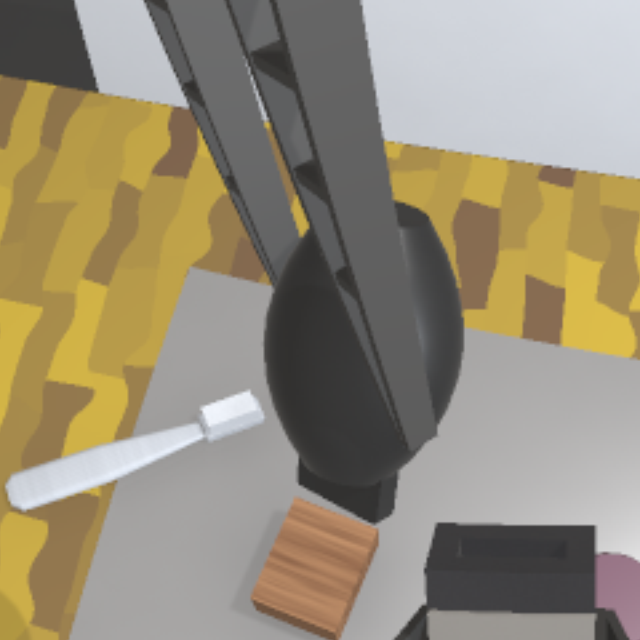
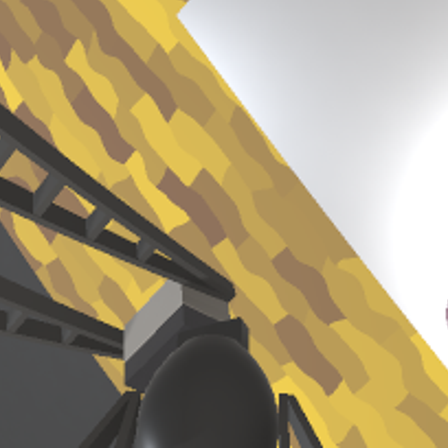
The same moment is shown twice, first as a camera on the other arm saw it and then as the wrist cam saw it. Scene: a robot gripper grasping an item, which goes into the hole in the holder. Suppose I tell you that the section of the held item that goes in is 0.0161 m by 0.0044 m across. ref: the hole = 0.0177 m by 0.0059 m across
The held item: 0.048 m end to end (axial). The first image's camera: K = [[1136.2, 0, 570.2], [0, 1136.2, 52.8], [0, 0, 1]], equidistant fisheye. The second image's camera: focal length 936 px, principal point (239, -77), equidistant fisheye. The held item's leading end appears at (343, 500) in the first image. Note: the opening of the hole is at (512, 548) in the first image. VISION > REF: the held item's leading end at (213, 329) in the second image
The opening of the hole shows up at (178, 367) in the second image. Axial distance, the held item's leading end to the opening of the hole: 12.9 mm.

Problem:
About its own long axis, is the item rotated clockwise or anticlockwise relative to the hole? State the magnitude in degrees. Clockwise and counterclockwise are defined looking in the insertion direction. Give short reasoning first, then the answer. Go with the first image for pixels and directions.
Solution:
Across its tip, its midline runs from (307, 480) to (382, 520)
Matched to the hole, that would run from (296, 489) to (391, 510)
So it's rolled about 28° clockwise
Final answer: Clockwise, 28 degrees

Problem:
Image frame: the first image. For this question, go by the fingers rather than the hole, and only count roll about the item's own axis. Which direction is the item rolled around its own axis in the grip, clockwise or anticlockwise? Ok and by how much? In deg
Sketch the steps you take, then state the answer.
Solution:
Across its tip, its midline runs from (307, 480) to (382, 520)
Square in the fingers, that would run from (322, 476) to (366, 525)
So it's rolled about 24° anticlockwise
Final answer: Anticlockwise, 24 degrees

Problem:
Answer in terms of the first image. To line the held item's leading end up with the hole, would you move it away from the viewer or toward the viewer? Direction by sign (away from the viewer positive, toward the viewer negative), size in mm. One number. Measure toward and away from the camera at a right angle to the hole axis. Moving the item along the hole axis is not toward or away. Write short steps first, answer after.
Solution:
The first image: tip at (343, 500), hole at (512, 548)
The second image: tip at (213, 329), hole at (178, 367)
Let g be the gap along the axis, d the offset away from the first image's camera, and s the offset to the right in the first image
s ≈ -26.6 mm
In the first image it looks 7.5 mm out along the axis: 0.85 g + 0.52 d + 0.04 s = 7.5
In the second image it looks 8.7 mm across the axis (right is positive): 0.88 d - 0.47 s = 8.7
Solving: g = 12.7 mm, d = -4.3 mm
Final answer: 4.3

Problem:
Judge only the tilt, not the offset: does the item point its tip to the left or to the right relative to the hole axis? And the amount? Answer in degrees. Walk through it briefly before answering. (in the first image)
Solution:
Tip at (343, 500)
20 mm back along its center line: (357, 388)
If it were straight, that would be at (335, 384)
The difference has a component of 22.4 px to the right
At about 6.63 px/mm, that's 22.4 / 6.63 = 3.4 mm
Its tail end leans asin(3.4 / 20) = 10° that way, so its tip points to the left
Final answer: Left, 10 degrees

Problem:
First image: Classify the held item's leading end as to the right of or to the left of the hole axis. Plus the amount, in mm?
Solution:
Left, 26.6 mm

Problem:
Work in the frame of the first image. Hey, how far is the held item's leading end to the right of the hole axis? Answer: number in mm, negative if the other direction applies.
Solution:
-26.6
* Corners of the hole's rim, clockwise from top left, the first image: (461, 537), (566, 539), (566, 558), (457, 555)
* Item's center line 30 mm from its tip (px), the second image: (207, 436)
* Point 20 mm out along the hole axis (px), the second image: (181, 424)
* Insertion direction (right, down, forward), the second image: [-0.09, -0.32, 0.94]
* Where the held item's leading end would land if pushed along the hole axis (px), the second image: (209, 293)
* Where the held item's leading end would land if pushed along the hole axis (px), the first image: (349, 568)

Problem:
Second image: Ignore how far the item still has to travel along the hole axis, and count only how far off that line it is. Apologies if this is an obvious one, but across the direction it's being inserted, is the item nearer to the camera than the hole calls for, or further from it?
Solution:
nearer

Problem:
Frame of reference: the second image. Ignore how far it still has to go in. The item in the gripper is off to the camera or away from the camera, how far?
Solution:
To the camera, 25.4 mm.
